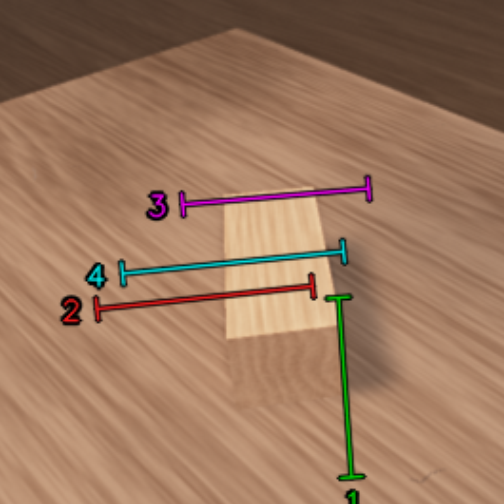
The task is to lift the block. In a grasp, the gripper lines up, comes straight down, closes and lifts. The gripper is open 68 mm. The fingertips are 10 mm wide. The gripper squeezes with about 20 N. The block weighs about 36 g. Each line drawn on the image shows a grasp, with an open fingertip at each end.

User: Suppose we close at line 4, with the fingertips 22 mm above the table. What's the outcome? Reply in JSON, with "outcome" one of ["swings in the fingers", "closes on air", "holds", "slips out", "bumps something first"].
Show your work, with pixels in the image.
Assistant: Open fingertips: (122, 273) and (343, 251)
Way in: clear.
The fingers overlap it by 5 mm from their tips.
Width at the pads: 30 mm
Once gripped, the pads press on it head-on.
Weight: about 36 g
Center of mass: (278, 286), 4 mm horizontally from the middle of where it's gripped
The pads can hold that.
Answer: {"outcome": "holds"}
